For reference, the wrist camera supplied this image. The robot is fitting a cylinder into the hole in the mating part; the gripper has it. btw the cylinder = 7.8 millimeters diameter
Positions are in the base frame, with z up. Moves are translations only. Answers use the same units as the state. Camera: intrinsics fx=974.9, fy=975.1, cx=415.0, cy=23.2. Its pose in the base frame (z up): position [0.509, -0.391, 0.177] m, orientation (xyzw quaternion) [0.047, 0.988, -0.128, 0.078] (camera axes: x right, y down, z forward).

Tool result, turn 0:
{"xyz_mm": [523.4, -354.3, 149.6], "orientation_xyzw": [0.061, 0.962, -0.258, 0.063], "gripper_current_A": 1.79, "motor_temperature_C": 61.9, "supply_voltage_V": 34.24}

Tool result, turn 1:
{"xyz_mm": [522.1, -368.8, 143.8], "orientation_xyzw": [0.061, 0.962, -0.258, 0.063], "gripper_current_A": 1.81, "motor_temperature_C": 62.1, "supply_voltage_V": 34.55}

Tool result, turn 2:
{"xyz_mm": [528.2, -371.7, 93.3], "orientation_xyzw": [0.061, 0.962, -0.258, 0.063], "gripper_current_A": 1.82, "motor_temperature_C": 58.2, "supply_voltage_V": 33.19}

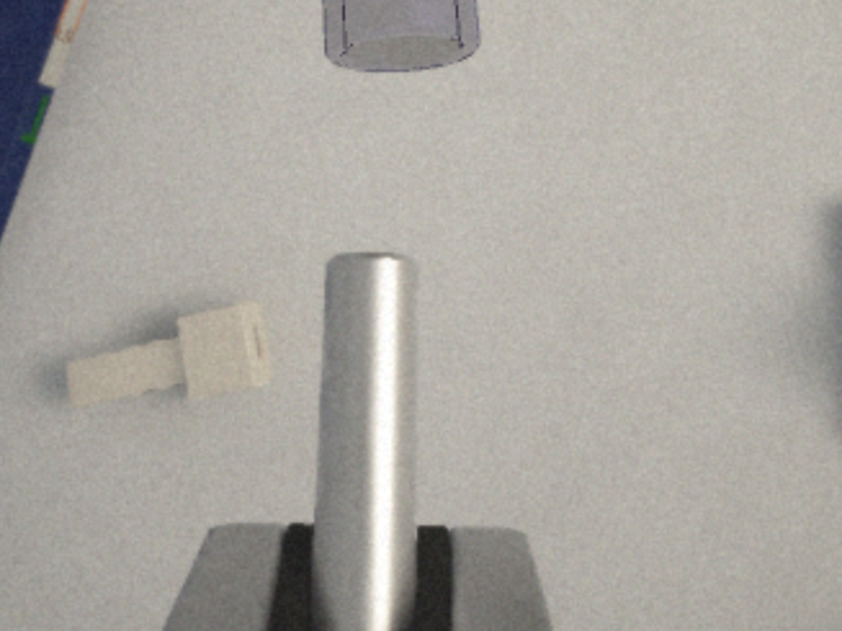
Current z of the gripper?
93.3
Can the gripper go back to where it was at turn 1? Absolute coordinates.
[522.1, -368.8, 143.8]
